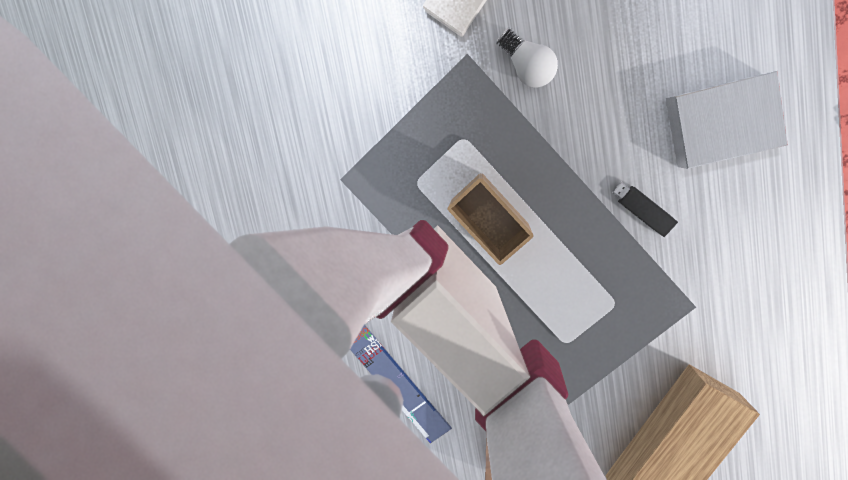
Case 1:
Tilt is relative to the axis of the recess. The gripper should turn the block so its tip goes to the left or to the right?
So the tip goes to the right.
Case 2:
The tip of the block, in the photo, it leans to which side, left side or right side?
left
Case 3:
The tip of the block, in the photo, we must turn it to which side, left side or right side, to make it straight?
right
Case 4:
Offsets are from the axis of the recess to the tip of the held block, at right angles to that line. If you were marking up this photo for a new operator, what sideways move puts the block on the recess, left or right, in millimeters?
Right, 12 mm
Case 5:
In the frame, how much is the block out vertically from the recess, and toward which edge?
3 mm, toward the bottom edge
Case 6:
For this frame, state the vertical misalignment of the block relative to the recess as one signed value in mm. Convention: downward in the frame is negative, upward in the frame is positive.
-3 mm
